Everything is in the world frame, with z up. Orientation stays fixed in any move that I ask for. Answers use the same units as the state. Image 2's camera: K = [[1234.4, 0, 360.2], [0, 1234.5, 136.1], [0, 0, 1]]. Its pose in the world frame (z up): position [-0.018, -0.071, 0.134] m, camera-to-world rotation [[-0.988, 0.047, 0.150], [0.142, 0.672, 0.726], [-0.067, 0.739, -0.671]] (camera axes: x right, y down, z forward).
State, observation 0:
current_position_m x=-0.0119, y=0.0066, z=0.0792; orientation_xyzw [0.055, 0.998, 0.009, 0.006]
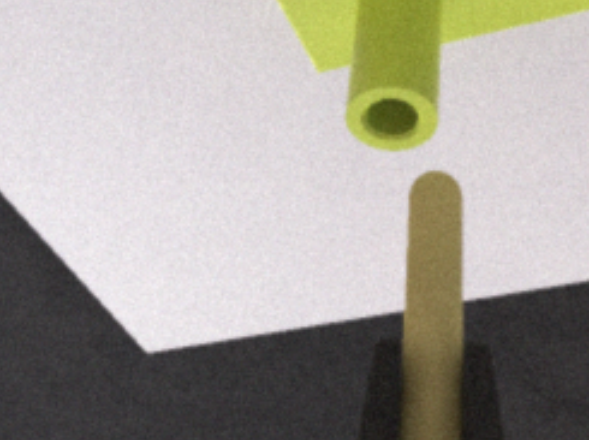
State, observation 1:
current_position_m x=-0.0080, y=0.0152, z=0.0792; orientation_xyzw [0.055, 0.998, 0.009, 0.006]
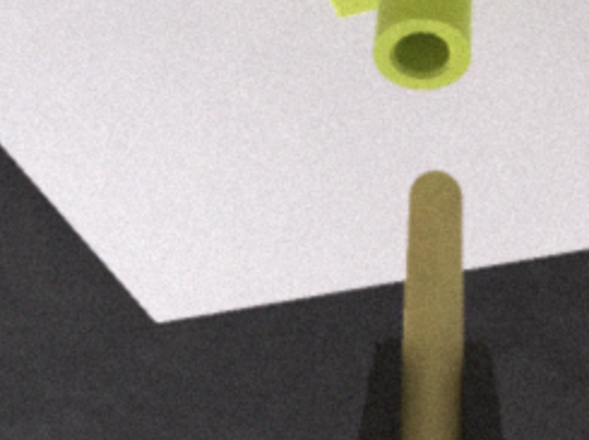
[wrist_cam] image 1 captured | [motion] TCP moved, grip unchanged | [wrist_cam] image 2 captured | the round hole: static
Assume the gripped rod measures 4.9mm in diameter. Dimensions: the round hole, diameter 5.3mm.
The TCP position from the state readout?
x=-0.0080, y=0.0152, z=0.0792
